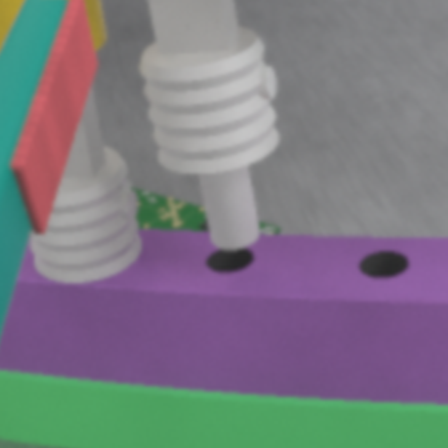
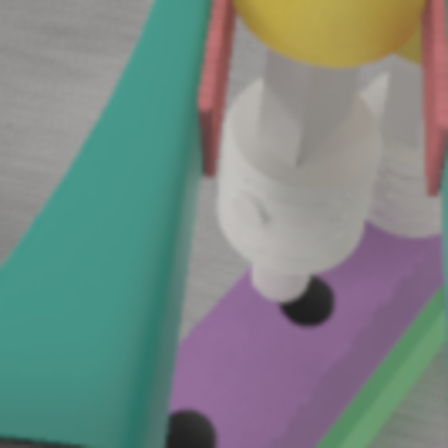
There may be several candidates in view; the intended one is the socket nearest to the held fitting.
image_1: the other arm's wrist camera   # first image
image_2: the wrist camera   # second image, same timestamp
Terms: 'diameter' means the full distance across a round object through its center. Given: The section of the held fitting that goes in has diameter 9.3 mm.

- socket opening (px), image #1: [230, 259]
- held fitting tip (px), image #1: [235, 237]
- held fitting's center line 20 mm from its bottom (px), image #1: [218, 143]
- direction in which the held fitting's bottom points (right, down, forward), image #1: [0.16, 0.95, 0.28]
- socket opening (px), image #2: [306, 300]
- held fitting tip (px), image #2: [279, 276]
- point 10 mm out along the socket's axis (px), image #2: [309, 269]
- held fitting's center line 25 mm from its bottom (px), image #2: [294, 187]
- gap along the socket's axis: 8 mm
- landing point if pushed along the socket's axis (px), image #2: [278, 300]
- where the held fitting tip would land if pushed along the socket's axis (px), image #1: [240, 270]
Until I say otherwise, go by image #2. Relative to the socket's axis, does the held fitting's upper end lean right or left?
right
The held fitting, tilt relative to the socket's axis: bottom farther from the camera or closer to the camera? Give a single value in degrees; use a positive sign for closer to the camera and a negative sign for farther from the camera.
1
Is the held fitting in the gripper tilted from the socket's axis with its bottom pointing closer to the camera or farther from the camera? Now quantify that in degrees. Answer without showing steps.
1° closer
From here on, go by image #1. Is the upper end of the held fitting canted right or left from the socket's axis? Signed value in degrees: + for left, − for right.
2
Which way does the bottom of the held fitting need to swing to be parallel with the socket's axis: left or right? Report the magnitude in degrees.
2° left
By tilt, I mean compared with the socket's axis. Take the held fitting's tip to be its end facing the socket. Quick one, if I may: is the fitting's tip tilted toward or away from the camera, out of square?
Toward
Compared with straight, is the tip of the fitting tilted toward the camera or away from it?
The tip is tilted 3° toward the camera.
